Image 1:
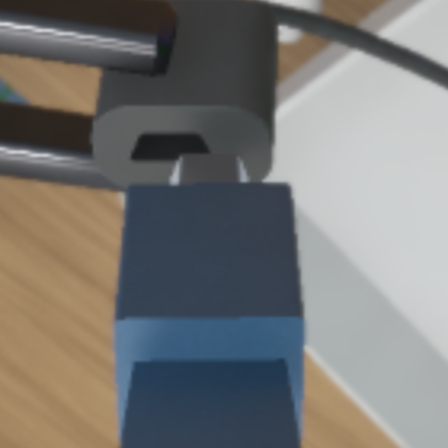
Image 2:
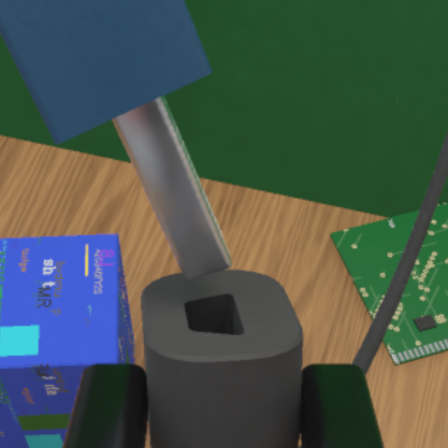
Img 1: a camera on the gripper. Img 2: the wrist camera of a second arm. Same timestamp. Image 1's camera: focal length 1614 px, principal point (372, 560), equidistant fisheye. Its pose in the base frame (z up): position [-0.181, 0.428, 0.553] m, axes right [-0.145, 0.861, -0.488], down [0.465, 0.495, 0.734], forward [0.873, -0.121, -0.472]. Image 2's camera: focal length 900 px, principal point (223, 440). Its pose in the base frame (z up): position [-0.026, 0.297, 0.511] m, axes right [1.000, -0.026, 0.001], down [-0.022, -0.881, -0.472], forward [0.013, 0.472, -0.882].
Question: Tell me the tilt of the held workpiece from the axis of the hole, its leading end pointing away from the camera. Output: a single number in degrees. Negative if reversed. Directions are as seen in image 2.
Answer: -2
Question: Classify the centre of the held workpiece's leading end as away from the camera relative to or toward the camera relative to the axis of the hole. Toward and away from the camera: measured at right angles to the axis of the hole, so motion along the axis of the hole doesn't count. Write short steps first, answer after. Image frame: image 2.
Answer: Image 2: leading end at (206, 261), hole at (212, 314)
Image 1: leading end at (209, 171), hole at (171, 147)
Let g be the gap along the axis, d the offset away from image 2's camera, and s the offset to the right in image 2
s ≈ -0.5 mm
In image 2 it looks 5.8 mm out along the axis: 0.91 g + 0.41 d = 5.8
In image 1 it looks 5.2 mm across the axis (right is positive): 1.0 d + 0.02 s = 5.2
Solving: g = 4.0 mm, d = 5.2 mm
Answer: Away
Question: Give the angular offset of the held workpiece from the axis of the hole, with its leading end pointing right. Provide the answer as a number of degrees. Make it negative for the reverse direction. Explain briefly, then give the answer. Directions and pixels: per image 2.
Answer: Leading end at (206, 261)
20 mm back along its center line: (127, 83)
If it were straight, that would be at (202, 67)
The difference has a component of 75.3 px left
At about 10.11 px/mm, that's 75.3 / 10.11 = 7.4 mm
Its rear end leans asin(7.4 / 20) = 22° that way, so its leading end points right
Answer: 22
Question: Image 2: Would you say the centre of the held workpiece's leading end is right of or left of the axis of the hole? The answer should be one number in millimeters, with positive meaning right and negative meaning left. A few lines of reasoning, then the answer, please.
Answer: Leading end at (206, 261), hole at (212, 314)
Gap along the axis ≈ 4.0 mm
Pushed straight in, it lands at (207, 295)
Its miss has a component of 4.7 px left
Scale that way ≈ 9.09 px/mm
Offset = 4.7 / 9.09 = 0.5 mm
Answer: -0.5
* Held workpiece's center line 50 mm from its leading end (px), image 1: (209, 393)
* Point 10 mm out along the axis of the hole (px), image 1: (165, 206)
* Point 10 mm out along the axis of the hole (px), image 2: (210, 224)
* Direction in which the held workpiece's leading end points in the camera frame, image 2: [0.38, 0.79, 0.47]
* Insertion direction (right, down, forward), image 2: [0.01, 0.85, 0.53]
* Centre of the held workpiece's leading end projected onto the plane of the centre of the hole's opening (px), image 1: (211, 148)
